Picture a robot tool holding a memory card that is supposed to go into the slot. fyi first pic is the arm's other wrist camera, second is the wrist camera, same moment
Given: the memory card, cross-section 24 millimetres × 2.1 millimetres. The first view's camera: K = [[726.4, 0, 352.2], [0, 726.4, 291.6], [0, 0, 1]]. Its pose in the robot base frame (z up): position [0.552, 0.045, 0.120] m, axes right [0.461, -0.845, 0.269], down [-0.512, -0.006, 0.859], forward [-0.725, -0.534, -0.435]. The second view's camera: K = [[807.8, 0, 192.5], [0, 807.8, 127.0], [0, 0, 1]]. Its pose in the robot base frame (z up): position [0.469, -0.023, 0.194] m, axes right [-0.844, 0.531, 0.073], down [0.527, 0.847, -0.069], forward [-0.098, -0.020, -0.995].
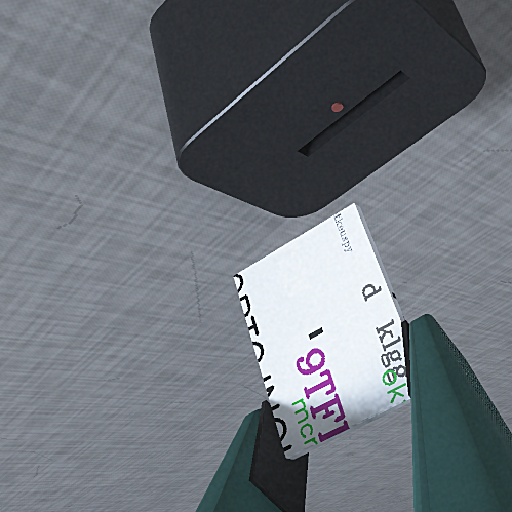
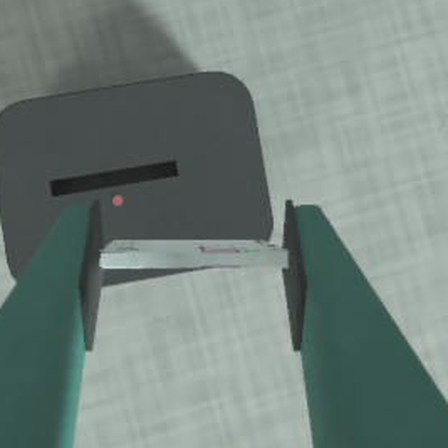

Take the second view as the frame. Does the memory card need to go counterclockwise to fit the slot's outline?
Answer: Yes
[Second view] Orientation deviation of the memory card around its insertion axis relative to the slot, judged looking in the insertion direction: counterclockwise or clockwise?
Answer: clockwise
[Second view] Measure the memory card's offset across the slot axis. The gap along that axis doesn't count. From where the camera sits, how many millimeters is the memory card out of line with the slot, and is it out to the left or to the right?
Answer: 13 mm, to the right
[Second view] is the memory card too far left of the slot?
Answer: no
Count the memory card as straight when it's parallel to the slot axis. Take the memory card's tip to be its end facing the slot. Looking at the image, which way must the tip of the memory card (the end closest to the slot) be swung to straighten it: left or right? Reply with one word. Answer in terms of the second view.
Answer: left
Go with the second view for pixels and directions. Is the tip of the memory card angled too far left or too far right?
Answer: Too far right
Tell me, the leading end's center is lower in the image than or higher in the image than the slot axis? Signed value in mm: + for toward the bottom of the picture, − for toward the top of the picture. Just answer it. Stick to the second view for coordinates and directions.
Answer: 11
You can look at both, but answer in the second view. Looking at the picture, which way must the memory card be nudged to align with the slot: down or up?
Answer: Up
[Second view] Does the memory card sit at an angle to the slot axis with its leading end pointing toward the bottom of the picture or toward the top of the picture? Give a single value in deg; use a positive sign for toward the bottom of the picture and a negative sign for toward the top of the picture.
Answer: 1
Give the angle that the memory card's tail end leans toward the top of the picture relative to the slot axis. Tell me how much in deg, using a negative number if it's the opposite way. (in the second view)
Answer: 1
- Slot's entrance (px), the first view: (351, 115)
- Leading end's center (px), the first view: (295, 241)
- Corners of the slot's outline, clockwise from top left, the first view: (297, 151), (400, 70), (410, 78), (308, 156)
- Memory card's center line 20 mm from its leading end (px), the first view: (332, 351)
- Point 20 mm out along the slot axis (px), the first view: (383, 203)
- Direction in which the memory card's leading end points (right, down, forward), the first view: [-0.31, -0.85, 0.43]
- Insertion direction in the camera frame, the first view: [-0.27, -0.86, 0.44]
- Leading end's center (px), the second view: (187, 246)
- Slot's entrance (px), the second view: (114, 178)
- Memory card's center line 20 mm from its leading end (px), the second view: (191, 253)
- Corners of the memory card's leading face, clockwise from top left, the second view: (114, 239), (259, 239), (259, 252), (114, 252)
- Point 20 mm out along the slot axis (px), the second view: (111, 177)
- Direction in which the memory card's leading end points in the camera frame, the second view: [-0.03, 0.09, 0.99]
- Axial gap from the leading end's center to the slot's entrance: 26 mm
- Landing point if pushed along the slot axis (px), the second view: (178, 236)
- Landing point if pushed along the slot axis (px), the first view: (261, 121)
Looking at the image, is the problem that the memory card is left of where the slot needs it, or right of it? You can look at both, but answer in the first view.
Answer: It's left of it.
